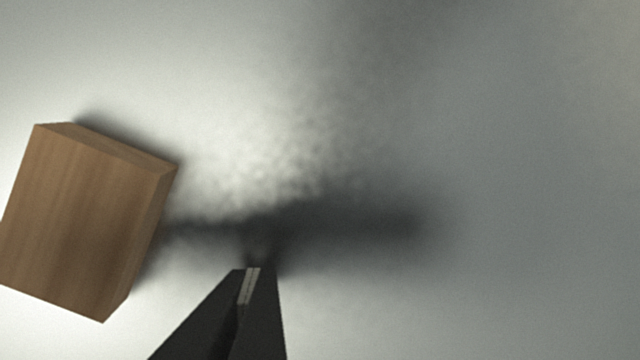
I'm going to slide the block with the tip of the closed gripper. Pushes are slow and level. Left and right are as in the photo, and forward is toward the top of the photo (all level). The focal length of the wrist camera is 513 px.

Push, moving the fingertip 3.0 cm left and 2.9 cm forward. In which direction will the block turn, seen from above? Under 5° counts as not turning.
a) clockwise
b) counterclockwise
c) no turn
b
